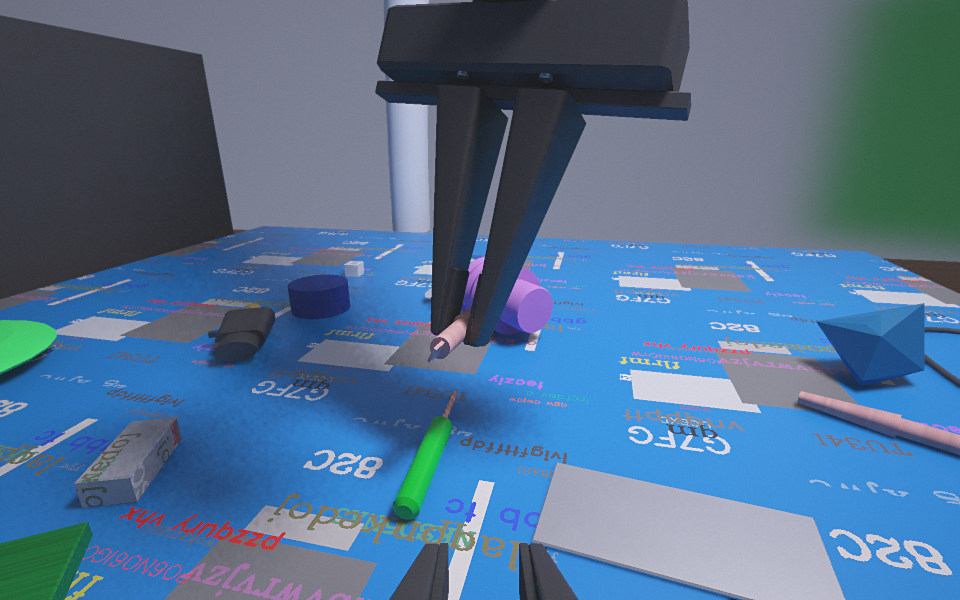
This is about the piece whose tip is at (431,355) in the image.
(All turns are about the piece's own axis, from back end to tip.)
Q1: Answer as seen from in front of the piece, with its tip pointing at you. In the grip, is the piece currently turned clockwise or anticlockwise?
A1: clockwise
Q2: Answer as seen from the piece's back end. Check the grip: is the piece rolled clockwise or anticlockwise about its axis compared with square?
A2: anticlockwise
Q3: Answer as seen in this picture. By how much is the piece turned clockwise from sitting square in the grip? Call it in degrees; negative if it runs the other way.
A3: 22
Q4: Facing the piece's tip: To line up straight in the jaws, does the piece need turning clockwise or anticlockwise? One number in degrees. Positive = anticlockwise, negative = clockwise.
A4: 22
